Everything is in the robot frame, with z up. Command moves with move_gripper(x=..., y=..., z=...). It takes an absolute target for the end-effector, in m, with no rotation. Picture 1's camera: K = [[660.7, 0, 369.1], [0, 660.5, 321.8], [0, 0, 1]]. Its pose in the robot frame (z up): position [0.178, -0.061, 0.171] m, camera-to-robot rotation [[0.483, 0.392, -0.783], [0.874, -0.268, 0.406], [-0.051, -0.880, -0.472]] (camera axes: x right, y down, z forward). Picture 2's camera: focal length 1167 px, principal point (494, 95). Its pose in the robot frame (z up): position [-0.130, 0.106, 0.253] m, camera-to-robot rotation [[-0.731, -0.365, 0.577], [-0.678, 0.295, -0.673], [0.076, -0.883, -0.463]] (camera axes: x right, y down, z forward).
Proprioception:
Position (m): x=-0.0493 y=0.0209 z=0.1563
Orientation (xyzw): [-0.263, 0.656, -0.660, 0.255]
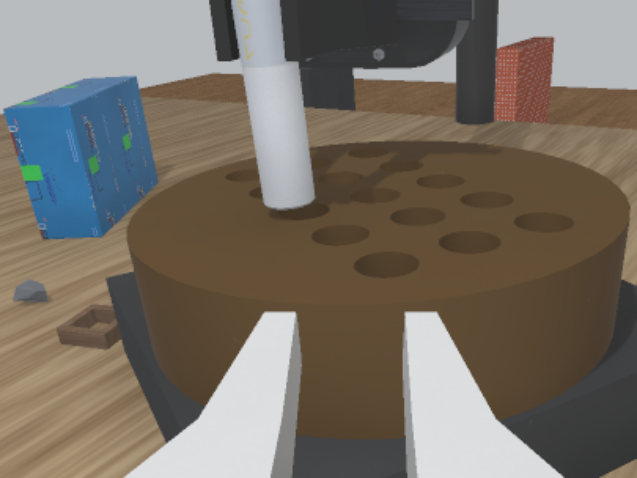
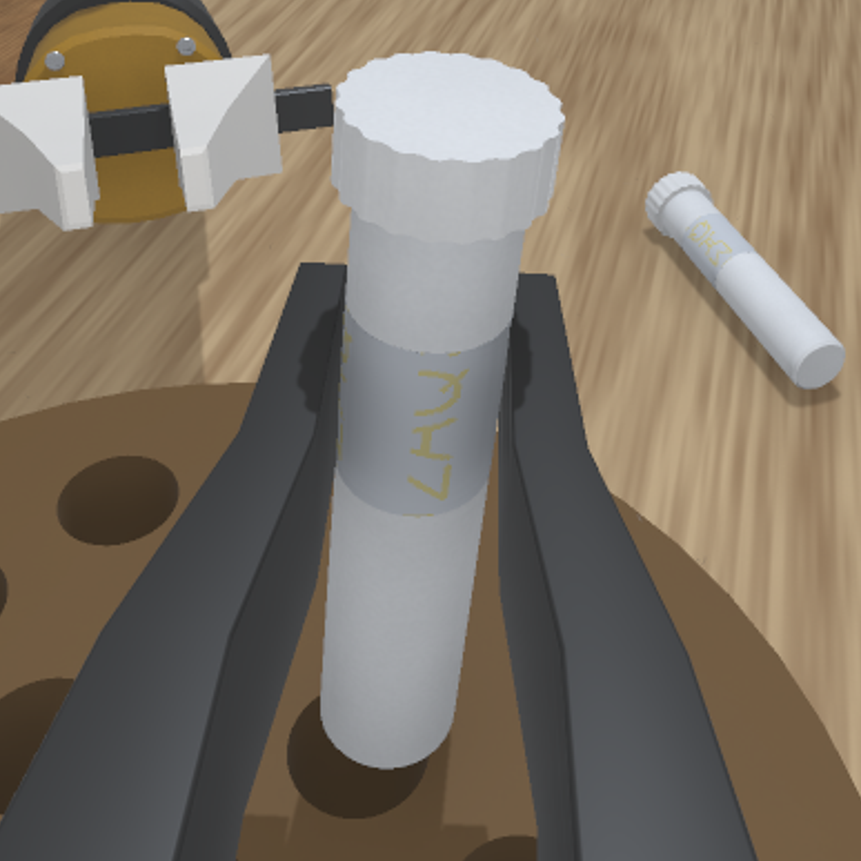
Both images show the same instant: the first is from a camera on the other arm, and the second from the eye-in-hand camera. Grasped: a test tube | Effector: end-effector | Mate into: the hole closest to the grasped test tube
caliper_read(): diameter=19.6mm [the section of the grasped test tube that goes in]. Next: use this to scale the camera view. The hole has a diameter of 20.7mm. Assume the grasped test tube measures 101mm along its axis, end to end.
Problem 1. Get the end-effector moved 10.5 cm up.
move_gripper(x=-0.0493, y=0.0209, z=0.2613)

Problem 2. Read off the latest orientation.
[-0.263, 0.656, -0.660, 0.255]
